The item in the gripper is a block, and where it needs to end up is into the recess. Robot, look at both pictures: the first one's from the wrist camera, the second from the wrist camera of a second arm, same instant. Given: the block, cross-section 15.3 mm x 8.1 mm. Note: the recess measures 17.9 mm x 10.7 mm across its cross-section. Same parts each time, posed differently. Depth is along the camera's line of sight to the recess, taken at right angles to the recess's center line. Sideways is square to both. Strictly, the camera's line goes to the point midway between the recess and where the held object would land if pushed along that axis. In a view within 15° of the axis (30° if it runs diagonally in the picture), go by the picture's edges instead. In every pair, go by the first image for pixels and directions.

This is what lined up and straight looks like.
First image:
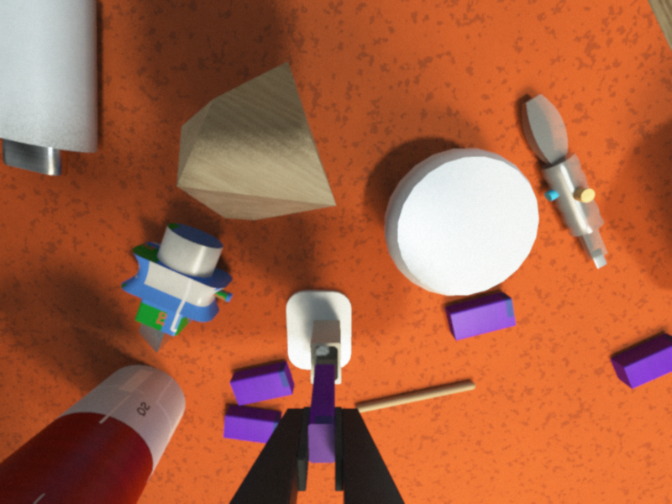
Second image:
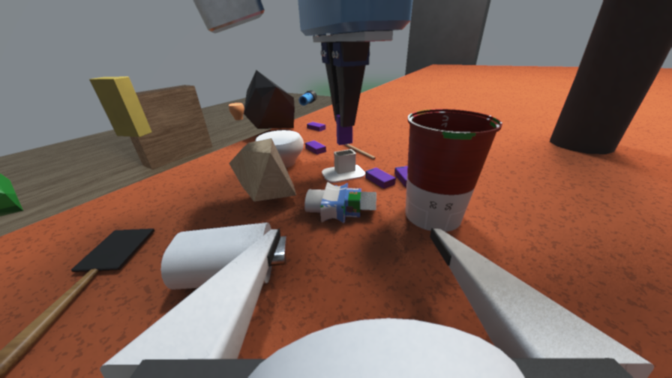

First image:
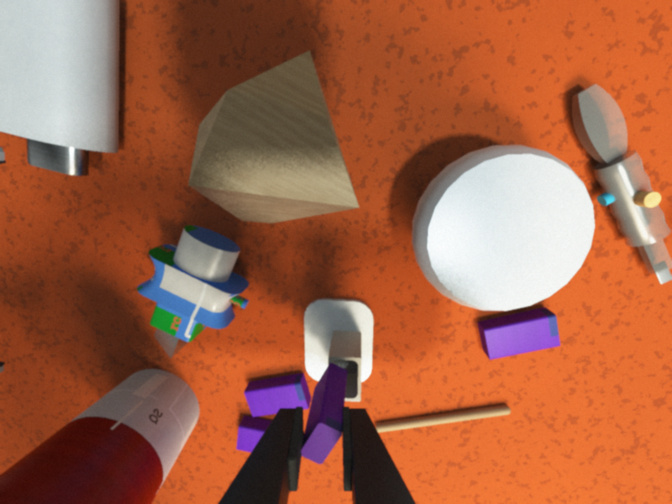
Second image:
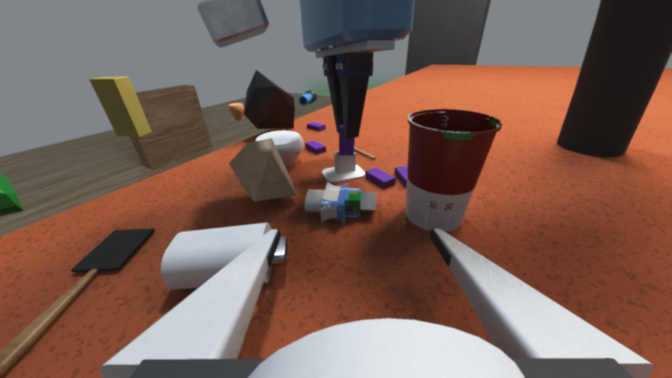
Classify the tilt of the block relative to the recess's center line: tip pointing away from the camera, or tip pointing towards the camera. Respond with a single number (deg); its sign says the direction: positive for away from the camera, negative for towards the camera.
-2
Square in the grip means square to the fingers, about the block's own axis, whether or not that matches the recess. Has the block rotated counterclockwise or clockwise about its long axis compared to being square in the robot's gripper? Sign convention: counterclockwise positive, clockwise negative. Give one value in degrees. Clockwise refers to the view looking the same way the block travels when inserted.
-27
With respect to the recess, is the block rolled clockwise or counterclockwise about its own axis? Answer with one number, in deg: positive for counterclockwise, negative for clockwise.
-27
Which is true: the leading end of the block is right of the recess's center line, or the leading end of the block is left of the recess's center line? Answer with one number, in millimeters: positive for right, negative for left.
-6
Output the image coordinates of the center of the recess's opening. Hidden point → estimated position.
(344, 379)
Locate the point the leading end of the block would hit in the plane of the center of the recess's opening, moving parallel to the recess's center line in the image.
(330, 378)
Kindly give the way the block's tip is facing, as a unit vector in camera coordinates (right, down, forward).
[0.10, -0.28, 0.95]

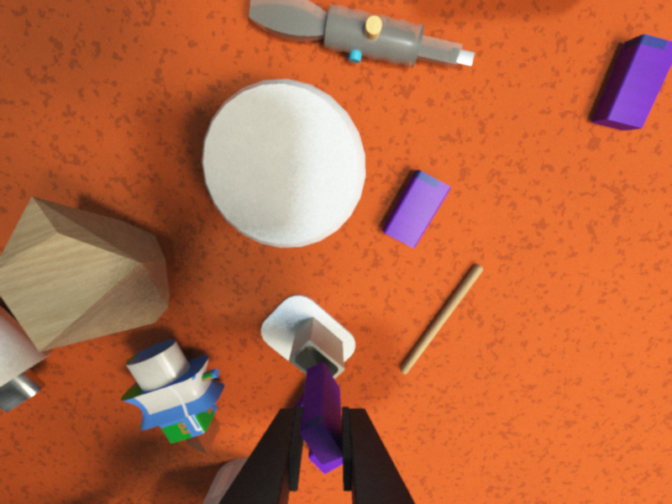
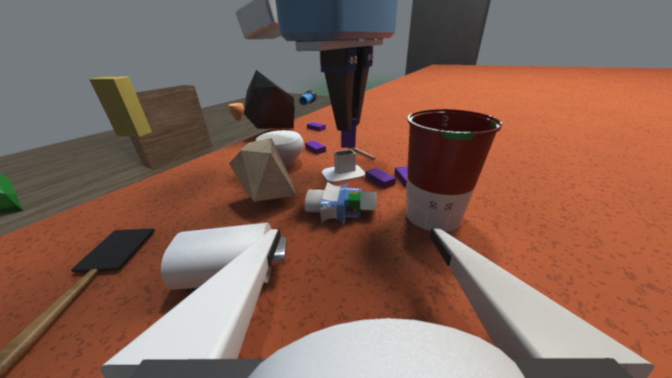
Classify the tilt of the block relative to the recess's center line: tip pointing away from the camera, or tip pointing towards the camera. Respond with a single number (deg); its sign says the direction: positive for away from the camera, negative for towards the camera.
-1
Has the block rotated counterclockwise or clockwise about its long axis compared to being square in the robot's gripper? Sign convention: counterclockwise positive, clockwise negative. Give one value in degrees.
26
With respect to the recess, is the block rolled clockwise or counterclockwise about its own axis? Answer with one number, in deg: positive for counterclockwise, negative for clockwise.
-20
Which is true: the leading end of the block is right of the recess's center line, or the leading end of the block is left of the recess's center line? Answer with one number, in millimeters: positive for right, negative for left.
3
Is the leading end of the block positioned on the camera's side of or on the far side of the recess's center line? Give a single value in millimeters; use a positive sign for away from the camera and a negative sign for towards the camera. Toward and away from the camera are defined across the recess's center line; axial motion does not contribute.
2
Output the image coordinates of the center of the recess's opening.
(316, 364)
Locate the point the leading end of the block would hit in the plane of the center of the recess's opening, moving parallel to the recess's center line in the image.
(324, 369)
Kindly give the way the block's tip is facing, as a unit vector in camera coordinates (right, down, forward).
[-0.02, -0.29, 0.96]

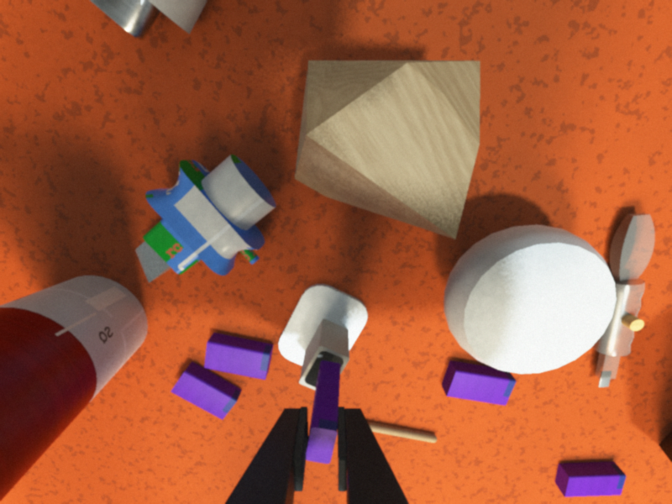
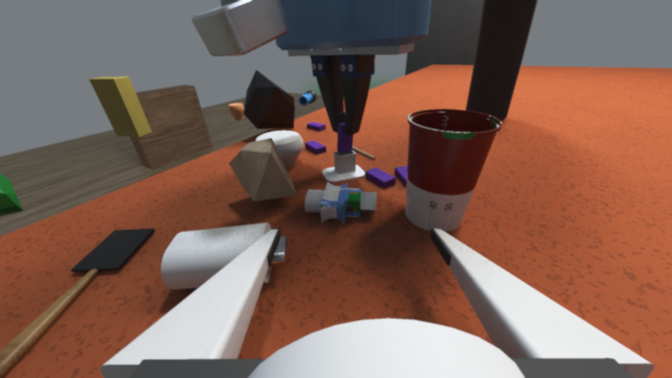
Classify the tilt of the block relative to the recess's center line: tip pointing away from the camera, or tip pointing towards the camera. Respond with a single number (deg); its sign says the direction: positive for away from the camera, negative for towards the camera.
-3
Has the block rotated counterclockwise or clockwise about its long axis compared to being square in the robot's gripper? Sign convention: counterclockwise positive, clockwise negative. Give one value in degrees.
-10
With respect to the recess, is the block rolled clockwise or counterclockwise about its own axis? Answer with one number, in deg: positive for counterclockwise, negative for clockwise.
17
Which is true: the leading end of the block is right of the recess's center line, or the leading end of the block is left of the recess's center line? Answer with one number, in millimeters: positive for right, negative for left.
2
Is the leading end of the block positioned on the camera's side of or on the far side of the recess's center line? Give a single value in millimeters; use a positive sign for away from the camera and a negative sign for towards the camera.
1
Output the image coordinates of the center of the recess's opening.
(323, 371)
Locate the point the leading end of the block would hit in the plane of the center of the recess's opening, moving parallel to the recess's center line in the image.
(328, 374)
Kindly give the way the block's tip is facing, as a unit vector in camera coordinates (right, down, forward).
[0.05, -0.36, 0.93]

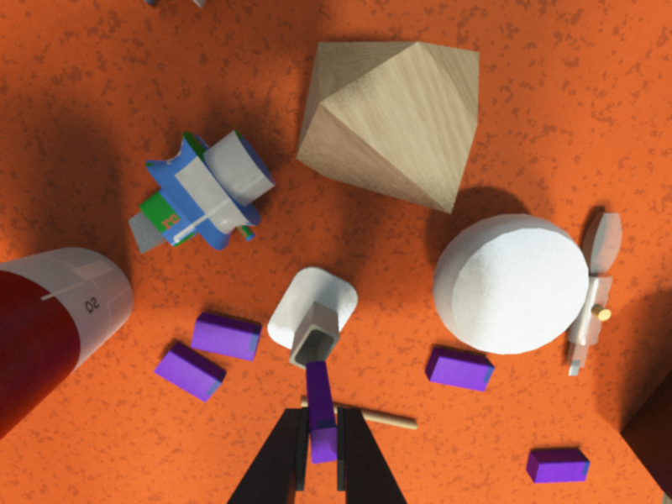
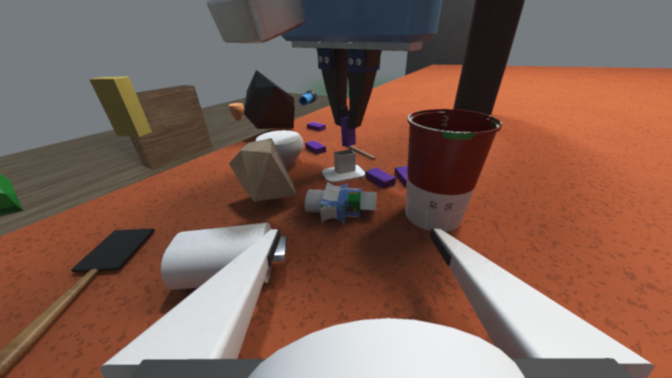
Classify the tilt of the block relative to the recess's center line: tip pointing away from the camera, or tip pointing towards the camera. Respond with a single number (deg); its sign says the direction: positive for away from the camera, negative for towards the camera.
-5
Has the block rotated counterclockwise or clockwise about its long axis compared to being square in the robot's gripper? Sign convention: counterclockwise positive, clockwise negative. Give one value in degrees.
-1
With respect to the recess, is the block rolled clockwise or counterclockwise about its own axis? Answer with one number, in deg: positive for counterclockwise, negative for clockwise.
30
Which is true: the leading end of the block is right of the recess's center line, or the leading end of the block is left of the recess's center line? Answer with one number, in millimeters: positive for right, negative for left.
1
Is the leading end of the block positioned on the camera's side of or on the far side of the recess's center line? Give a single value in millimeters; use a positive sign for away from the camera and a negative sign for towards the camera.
8
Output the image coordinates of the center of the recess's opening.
(314, 349)
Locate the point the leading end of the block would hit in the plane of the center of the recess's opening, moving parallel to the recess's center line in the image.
(316, 367)
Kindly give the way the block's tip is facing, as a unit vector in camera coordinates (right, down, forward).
[-0.15, -0.37, 0.91]

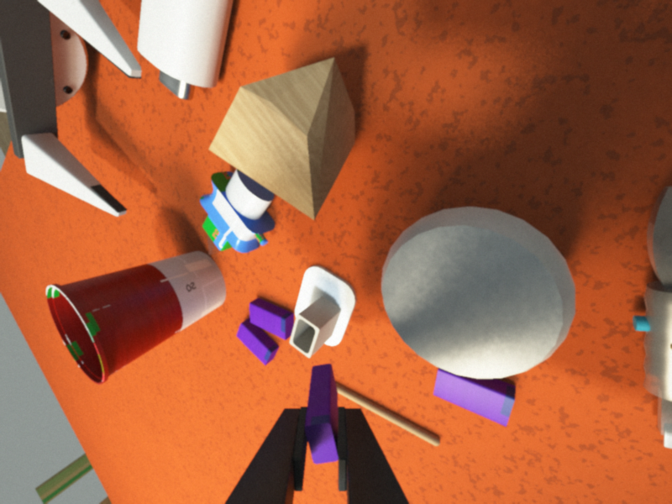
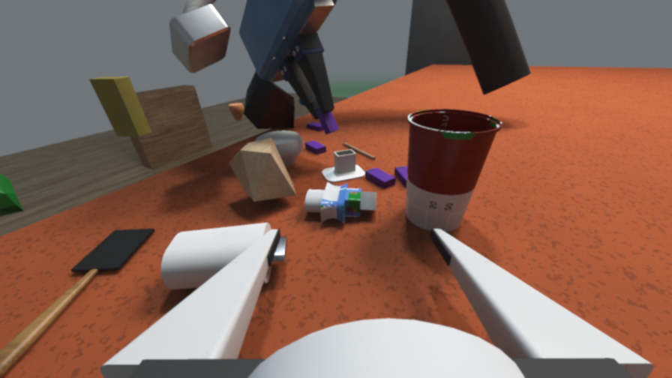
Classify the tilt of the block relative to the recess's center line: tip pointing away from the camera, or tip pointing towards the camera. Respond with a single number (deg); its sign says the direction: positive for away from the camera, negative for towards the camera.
24
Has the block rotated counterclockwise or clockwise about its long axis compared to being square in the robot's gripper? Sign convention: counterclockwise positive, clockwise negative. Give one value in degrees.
10
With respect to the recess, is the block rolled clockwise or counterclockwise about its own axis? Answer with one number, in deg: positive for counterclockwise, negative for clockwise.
30
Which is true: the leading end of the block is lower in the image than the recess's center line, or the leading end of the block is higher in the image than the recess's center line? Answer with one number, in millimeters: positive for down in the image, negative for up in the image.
20
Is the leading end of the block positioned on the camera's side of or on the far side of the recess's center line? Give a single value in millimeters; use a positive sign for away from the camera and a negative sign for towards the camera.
-12
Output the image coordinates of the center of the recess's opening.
(303, 336)
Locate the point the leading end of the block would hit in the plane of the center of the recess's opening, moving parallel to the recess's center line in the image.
(345, 356)
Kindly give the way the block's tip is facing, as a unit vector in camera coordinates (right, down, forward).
[0.00, -0.27, 0.96]
